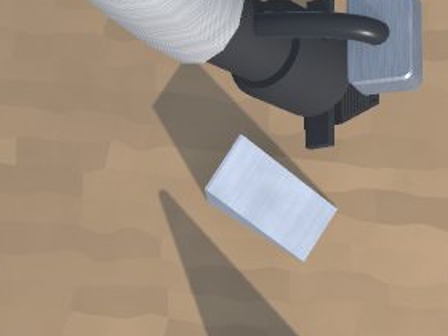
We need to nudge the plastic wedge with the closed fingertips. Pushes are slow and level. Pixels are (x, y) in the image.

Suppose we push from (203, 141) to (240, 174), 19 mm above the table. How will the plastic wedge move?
It slides along with almost no turn.
